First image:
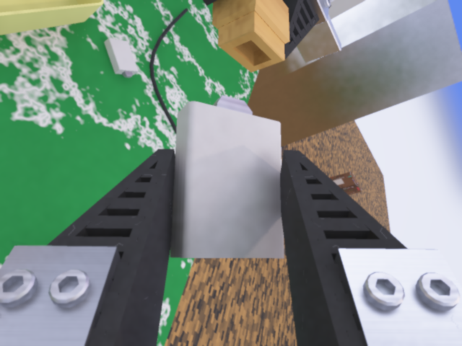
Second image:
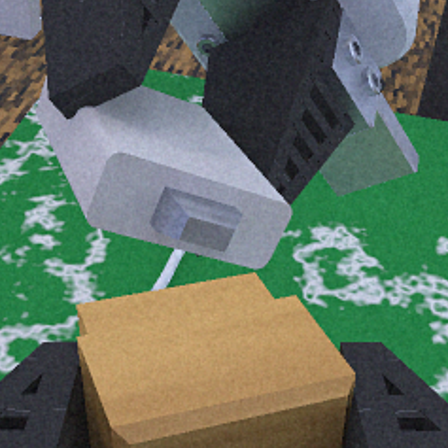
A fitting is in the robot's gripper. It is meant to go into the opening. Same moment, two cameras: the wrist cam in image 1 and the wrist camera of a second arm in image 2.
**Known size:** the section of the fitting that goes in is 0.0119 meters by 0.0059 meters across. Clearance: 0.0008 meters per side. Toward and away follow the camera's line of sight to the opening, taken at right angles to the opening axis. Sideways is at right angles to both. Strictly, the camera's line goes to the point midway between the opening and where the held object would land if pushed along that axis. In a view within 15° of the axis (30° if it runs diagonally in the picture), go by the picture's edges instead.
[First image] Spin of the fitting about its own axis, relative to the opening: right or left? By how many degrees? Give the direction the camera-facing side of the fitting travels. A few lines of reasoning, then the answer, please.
Across its leading end, its midline runs from (219, 97) to (241, 103)
Matched to the opening, that would run from (223, 95) to (237, 104)
So it's rolled about 25° left
Final answer: Left, 25°
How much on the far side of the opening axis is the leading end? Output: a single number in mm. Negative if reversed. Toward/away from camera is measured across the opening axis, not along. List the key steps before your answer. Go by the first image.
The first image: leading end at (230, 100), opening at (252, 54)
The second image: leading end at (207, 234), opening at (169, 339)
Let g be the gap along the axis, d the offset away from the first image's camera, and s the offset to the right in the first image
s ≈ -7.1 mm
In the first image it looks 13.1 mm out along the axis: 0.83 g + 0.56 d + 0.02 s = 13.1
In the second image it looks 11.4 mm across the axis (right is positive): -0.97 d - 0.24 s = 11.4
Solving: g = 22.7 mm, d = -10.0 mm
Final answer: -10.0
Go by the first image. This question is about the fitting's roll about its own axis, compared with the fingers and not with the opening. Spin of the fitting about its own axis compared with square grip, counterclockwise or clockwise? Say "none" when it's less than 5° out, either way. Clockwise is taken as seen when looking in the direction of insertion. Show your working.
Across its leading end, its midline runs from (219, 97) to (241, 103)
Square in the fingers, that would run from (218, 100) to (242, 100)
So it's rolled about 28° clockwise
Final answer: Clockwise
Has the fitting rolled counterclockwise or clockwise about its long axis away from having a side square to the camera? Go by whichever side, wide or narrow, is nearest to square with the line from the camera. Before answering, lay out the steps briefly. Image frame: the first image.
Across its leading end, its midline runs from (219, 97) to (241, 103)
Square to the camera, that would run from (218, 100) to (242, 100)
So it's rolled about 29° clockwise
Final answer: Clockwise
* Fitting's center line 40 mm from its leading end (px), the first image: (229, 233)
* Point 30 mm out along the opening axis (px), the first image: (253, 134)
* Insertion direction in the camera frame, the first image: [0.01, -0.97, 0.24]
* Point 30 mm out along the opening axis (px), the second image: (108, 222)
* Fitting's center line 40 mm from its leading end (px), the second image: (133, 127)
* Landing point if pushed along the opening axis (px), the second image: (267, 322)
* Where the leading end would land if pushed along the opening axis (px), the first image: (231, 35)
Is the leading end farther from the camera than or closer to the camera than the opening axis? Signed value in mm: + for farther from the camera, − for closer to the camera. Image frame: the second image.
+5.5
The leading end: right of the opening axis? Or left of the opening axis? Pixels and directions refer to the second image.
Right
